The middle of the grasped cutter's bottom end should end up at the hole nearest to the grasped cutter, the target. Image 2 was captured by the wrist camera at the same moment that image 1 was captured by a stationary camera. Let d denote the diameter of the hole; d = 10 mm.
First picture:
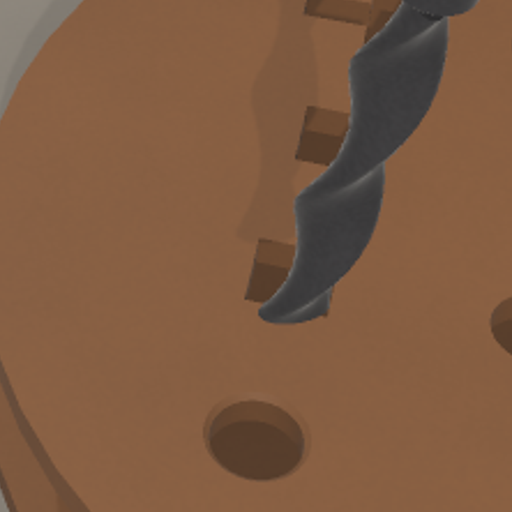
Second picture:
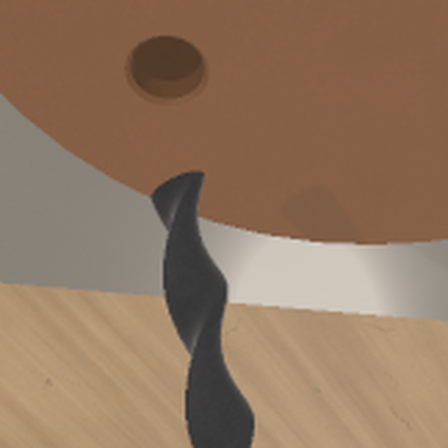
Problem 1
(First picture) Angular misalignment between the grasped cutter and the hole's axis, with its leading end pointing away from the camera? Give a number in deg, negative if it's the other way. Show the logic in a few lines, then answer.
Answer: If it were straight, the grasped cutter would be seen about 39° from end-on
It's seen about 39° from end-on
Its back end leans 39 - 39 = 0°
Answer: 0

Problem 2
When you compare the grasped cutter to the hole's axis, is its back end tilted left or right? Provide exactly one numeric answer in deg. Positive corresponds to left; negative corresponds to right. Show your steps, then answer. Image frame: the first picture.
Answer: Leading end at (294, 308)
30 mm back along its center line: (377, 112)
If it were straight, that would be at (326, 98)
The difference has a component of 52.5 px right
At about 11.58 px/mm, that's 52.5 / 11.58 = 4.5 mm
Its back end leans asin(4.5 / 30) = 9° that way, so its leading end points left
Answer: -9

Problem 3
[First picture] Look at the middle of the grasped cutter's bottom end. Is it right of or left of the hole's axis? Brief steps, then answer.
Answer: Leading end at (294, 308), hole at (257, 435)
Gap along the axis ≈ 21.9 mm
Pushed straight in, it lands at (274, 436)
Its miss has a component of 17.1 px right
Scale that way ≈ 9.68 px/mm
Offset = 17.1 / 9.68 = 1.8 mm
Answer: Right
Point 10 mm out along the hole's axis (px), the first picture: (265, 379)
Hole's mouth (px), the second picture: (167, 71)
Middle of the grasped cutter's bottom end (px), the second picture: (177, 187)
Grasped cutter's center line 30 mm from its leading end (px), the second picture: (212, 375)
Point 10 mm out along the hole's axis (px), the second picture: (165, 123)
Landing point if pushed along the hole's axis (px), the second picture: (180, 70)
